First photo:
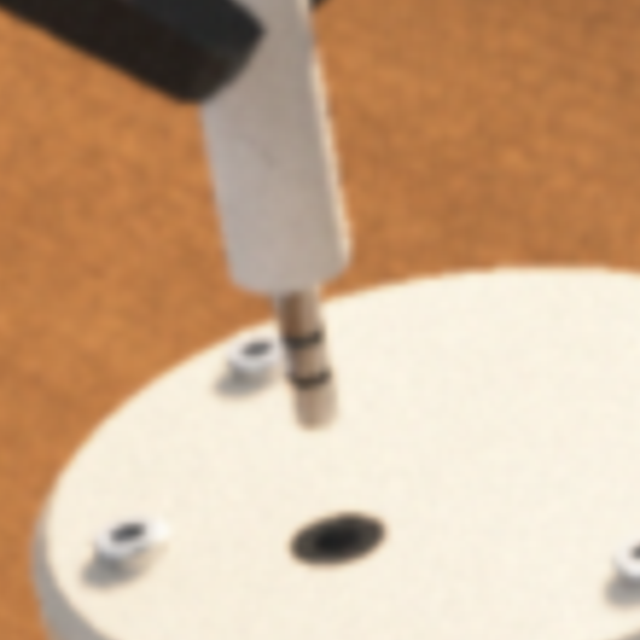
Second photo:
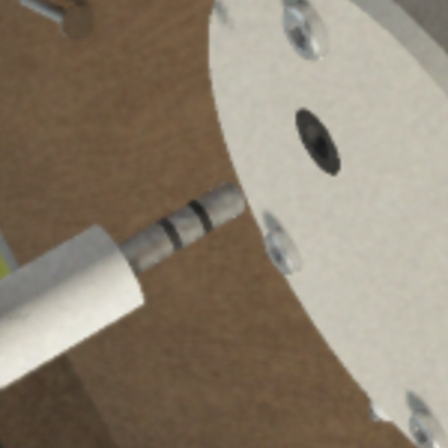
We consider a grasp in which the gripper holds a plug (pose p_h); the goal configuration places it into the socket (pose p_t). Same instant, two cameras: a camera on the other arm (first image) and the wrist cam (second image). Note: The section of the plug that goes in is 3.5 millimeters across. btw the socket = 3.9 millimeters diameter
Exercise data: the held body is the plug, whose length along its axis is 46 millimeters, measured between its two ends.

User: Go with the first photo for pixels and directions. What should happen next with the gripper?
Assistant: It's lined up and straight, so push it straight in.

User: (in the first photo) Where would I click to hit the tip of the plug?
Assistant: [318, 423]

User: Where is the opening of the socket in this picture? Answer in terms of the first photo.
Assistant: [338, 539]

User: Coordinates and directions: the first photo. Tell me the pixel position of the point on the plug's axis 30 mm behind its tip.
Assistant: [256, 71]

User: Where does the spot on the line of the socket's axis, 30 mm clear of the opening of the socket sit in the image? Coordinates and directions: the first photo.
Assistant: [265, 197]

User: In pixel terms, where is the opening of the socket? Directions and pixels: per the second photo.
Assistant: [317, 142]

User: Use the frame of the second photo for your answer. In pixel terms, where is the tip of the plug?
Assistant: [238, 194]

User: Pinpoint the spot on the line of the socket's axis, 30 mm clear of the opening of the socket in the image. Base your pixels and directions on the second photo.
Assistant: [63, 287]

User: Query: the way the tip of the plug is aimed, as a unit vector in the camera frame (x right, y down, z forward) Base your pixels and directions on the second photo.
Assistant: [0.83, -0.48, 0.29]

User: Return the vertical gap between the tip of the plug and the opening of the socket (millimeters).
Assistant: 10.2 mm

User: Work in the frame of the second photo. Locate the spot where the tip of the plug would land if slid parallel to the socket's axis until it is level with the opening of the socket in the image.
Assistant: [321, 146]

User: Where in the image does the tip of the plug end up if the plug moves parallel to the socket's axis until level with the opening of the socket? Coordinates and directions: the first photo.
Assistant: [342, 535]

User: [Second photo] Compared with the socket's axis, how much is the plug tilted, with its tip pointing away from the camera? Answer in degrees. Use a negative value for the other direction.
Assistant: -2
